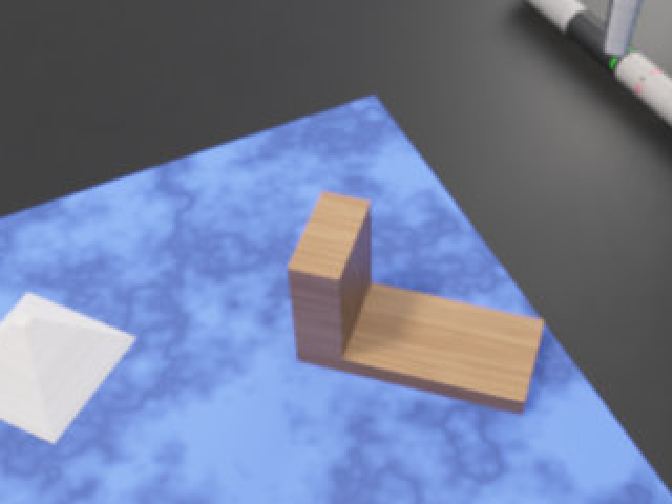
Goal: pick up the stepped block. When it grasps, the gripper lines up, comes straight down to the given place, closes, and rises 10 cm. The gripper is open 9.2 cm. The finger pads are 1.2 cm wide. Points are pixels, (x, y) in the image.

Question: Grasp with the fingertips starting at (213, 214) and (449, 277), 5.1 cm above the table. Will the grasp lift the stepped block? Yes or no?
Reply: Yes
